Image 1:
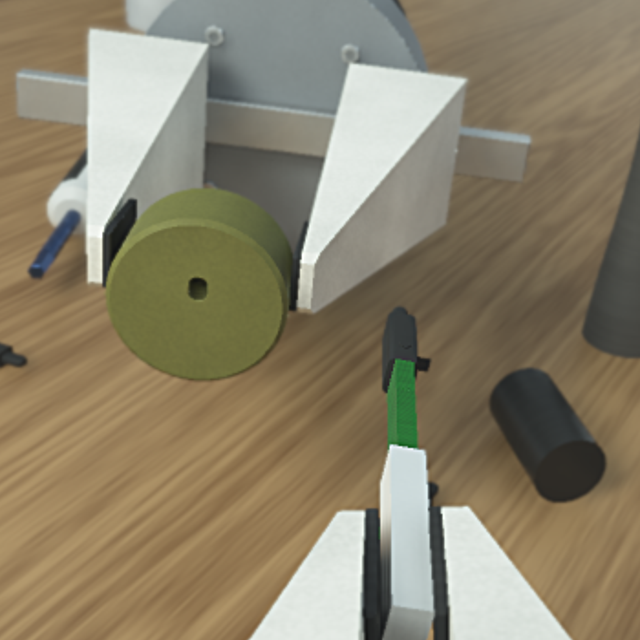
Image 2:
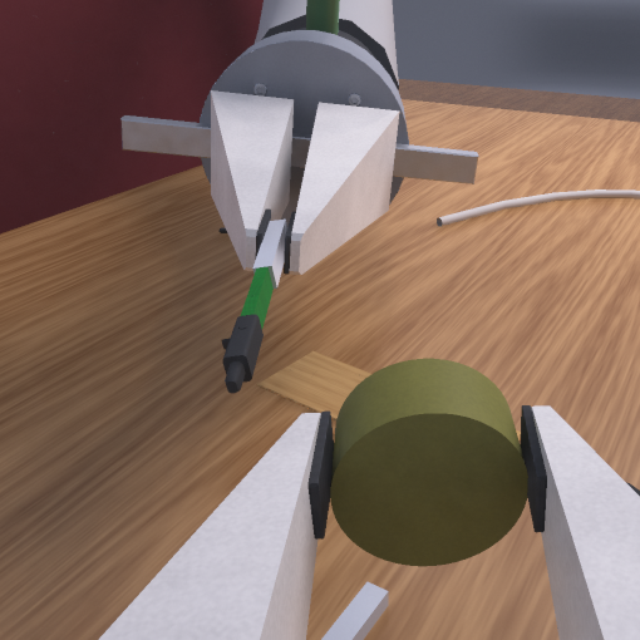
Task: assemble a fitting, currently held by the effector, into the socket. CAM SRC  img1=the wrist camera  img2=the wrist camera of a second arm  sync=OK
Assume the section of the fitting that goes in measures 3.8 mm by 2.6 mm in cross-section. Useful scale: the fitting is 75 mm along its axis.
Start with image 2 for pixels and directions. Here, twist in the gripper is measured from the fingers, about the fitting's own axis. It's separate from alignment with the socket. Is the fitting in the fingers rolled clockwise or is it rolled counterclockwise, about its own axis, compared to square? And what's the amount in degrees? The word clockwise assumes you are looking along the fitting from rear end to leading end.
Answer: Clockwise, 14 deg

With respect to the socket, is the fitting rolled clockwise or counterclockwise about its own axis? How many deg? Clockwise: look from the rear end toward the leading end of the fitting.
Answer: Clockwise, 5 deg

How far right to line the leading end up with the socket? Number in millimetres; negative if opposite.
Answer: 34
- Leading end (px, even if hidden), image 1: [398, 313]
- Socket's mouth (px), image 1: [197, 289]
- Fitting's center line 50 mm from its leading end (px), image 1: [403, 491]
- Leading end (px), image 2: [232, 387]
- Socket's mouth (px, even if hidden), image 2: [422, 416]
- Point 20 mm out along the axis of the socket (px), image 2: [416, 355]
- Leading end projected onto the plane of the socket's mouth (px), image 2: [223, 414]
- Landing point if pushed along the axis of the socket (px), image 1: [398, 293]

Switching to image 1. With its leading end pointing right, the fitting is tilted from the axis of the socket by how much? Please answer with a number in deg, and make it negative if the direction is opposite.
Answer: 0

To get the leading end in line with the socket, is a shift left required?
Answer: Yes

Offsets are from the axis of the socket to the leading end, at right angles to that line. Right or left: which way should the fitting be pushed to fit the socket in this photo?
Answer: It should be pushed to the left.
